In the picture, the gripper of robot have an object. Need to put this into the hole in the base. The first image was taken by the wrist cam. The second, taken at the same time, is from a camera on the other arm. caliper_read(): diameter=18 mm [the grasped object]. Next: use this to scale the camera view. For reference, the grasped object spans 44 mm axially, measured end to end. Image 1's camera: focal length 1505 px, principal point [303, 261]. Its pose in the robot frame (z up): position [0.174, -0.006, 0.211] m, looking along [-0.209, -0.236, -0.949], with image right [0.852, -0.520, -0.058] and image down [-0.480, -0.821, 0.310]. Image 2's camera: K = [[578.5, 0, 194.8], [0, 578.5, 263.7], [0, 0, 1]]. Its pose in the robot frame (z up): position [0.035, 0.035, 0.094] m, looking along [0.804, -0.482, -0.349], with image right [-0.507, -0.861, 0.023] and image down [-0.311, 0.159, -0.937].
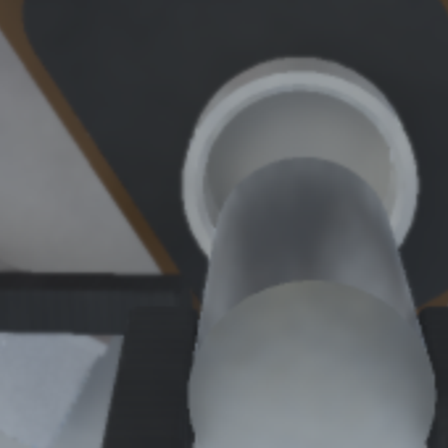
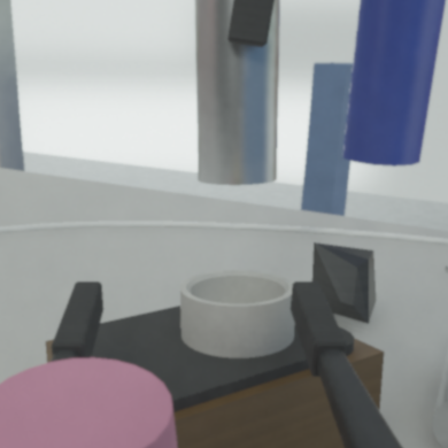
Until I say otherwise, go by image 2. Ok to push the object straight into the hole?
Yes. It's lined up and straight, so push it straight in.
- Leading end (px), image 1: [303, 244]
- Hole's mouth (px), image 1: [300, 188]
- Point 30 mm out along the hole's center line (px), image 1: [304, 255]
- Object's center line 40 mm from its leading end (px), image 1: [311, 379]
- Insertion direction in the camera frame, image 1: [-0.01, -0.27, 0.96]
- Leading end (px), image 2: [237, 179]
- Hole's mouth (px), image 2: [237, 286]
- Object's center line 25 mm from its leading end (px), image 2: [237, 63]
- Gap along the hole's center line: 25.7 mm
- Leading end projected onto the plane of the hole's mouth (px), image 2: [237, 286]
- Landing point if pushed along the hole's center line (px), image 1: [300, 188]

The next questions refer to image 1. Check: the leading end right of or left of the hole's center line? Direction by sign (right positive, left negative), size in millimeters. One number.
0.0
